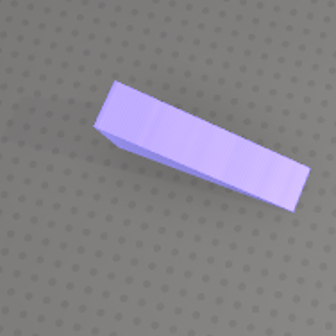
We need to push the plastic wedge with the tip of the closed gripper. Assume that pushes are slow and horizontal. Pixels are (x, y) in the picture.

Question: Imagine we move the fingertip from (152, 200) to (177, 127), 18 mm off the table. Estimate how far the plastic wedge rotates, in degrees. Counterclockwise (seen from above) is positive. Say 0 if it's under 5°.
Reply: -25

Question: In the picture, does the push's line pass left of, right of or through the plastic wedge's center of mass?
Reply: Left of it

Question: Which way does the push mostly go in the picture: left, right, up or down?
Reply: up
